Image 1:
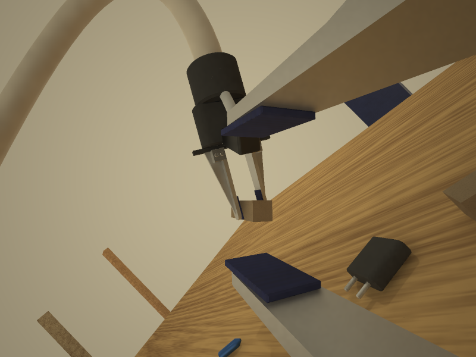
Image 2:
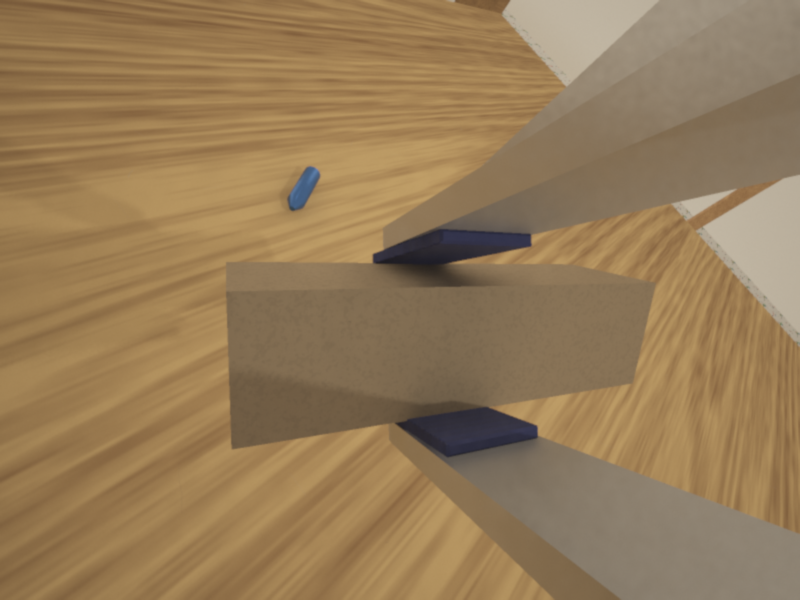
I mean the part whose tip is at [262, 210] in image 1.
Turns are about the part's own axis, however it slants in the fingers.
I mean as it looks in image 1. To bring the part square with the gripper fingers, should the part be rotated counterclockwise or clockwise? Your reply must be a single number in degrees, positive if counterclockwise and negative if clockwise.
16
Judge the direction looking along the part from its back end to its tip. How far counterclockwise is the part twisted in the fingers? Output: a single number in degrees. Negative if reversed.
16
